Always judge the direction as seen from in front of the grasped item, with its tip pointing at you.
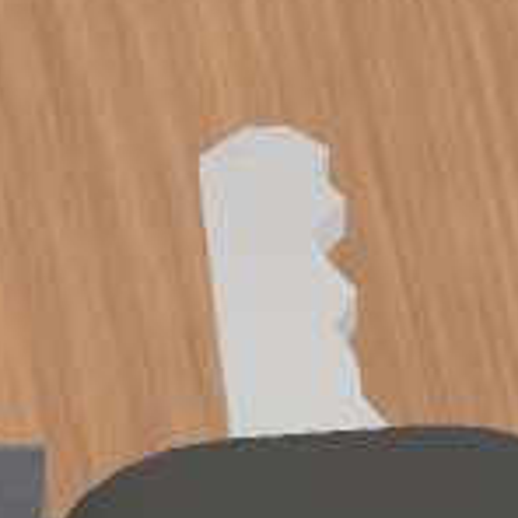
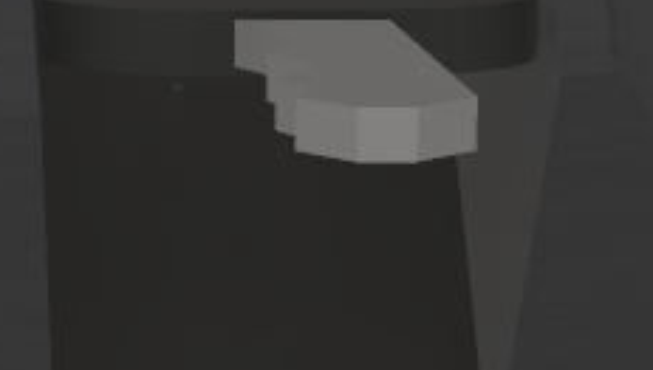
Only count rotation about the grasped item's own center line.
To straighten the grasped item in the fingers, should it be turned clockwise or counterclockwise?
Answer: counterclockwise
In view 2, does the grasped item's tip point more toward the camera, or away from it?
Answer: toward
